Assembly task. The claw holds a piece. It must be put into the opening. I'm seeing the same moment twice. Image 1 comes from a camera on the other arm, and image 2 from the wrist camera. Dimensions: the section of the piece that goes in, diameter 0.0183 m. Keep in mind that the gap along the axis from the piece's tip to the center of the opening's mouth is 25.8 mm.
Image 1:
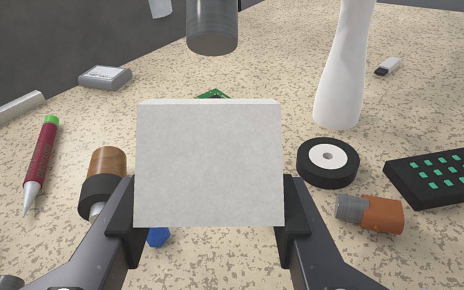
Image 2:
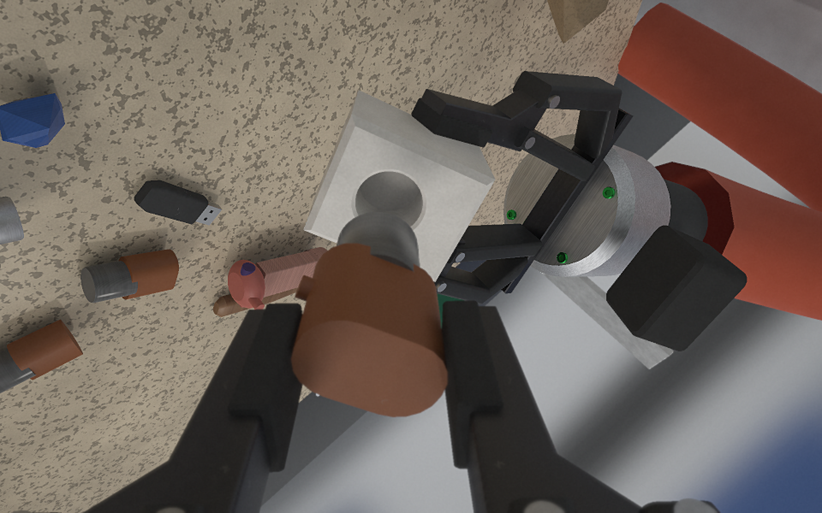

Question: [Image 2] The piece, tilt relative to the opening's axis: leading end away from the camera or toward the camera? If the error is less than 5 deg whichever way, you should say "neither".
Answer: neither

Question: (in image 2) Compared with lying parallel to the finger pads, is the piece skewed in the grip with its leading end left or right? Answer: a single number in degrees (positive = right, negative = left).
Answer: 0

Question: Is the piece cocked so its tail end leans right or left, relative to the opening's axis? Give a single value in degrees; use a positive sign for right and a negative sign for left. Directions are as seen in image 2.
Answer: 0

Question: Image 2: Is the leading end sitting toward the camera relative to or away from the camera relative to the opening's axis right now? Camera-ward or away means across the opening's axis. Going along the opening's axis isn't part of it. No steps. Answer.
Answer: Toward

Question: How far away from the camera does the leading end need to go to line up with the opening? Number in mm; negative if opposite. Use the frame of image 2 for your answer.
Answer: 0.8

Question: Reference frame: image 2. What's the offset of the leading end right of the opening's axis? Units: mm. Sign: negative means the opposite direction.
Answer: -2.4

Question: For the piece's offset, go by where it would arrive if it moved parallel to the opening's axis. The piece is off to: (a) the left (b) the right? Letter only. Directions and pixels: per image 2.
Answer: a
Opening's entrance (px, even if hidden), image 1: (212,116)
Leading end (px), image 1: (212,45)
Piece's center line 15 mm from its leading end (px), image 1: (212,6)
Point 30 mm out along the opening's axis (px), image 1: (212,31)
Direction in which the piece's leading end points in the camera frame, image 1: [0.01, 0.99, -0.12]
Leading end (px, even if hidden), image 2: (377,246)
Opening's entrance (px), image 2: (389,204)
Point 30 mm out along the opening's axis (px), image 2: (388,259)
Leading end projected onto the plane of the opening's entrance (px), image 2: (380,201)
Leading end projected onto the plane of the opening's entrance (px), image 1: (212,118)
